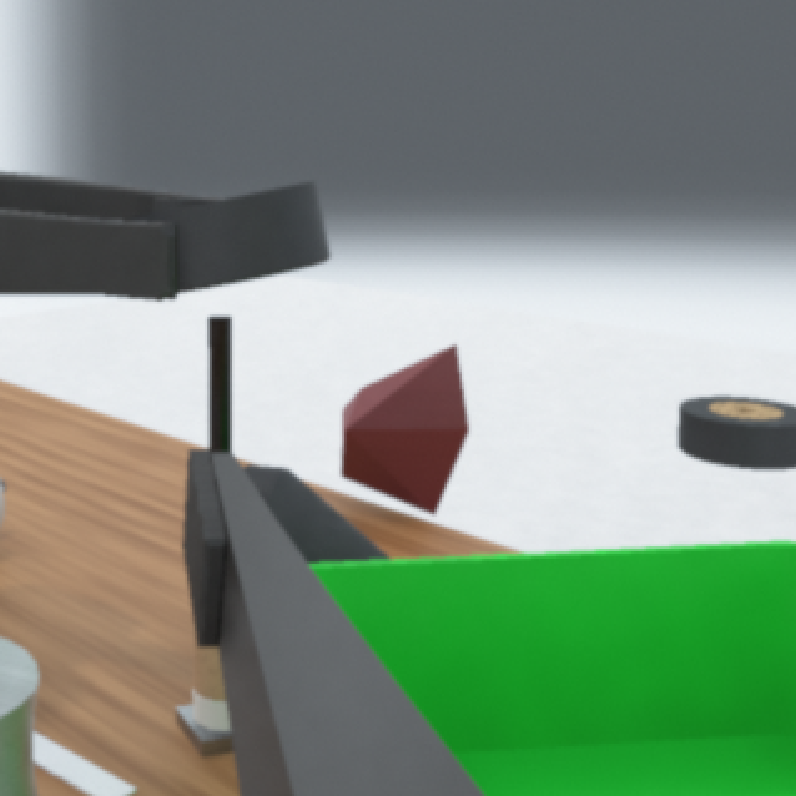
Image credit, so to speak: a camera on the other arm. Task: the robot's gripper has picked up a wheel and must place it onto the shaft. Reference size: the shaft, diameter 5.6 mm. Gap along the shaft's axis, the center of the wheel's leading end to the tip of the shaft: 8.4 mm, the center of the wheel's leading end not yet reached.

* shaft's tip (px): [219, 317]
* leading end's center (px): [226, 279]
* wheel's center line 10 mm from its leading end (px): [218, 236]
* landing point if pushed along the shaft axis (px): [226, 315]
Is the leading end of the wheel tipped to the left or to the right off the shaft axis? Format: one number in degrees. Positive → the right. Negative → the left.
+11
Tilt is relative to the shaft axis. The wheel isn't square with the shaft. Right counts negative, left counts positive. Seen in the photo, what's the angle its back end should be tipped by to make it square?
-11°
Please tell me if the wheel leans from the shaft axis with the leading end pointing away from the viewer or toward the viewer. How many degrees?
6° toward
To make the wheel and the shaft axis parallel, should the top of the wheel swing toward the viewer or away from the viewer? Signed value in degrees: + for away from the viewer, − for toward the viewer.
-6
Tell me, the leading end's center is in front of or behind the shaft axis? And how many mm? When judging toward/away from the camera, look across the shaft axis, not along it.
Unclear from this view: probably between 5 mm in front and 8 mm behind. A closer look or another angle would help.
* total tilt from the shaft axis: 12°
